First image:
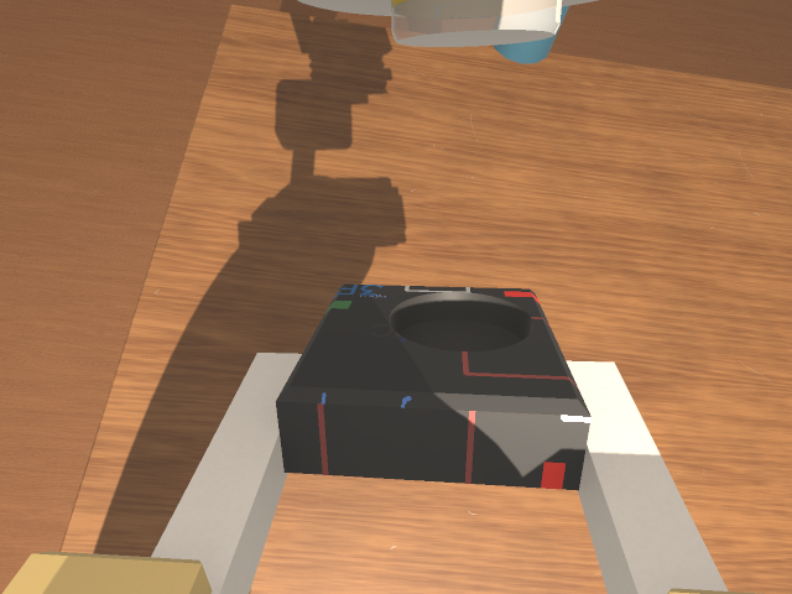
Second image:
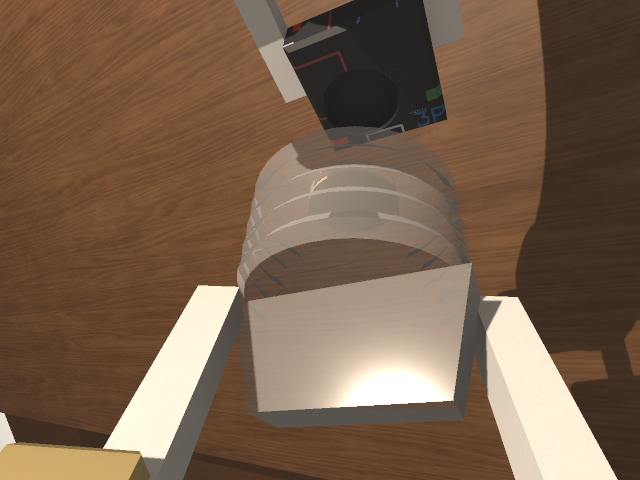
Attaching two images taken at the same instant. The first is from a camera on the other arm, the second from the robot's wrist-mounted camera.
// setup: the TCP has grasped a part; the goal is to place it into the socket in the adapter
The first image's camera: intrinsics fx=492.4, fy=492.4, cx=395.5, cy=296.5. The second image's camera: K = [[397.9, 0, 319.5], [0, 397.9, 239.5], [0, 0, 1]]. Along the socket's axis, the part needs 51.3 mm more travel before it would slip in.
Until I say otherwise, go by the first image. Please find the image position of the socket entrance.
(460, 317)

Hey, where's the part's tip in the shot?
(473, 39)

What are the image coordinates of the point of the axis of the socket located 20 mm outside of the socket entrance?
(464, 223)

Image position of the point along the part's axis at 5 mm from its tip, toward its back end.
(474, 3)

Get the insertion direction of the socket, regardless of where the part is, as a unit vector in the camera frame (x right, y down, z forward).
[0.01, 0.93, 0.37]

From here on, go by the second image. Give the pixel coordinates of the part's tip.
(353, 191)

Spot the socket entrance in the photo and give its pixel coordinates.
(360, 104)

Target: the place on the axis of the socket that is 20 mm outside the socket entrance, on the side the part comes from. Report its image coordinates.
(360, 137)

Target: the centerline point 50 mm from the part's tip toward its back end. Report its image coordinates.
(352, 349)

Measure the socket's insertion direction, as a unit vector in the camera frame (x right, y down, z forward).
[0.07, -0.80, 0.59]

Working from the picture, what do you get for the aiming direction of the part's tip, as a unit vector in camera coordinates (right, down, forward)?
[0.05, -0.80, 0.60]

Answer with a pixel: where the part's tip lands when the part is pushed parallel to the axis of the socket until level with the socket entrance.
(356, 92)

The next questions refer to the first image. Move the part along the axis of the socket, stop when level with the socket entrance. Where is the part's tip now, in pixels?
(460, 329)

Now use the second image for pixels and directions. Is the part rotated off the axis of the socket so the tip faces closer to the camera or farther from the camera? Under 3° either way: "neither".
neither

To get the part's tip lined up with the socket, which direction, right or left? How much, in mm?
Right, 1.8 mm

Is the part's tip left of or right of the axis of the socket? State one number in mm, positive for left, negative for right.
1.8

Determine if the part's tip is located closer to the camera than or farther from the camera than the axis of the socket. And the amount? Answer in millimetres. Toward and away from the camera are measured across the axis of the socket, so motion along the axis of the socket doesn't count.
Closer, 5.2 mm

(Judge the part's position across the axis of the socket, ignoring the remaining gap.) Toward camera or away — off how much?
5.2 mm toward the camera.
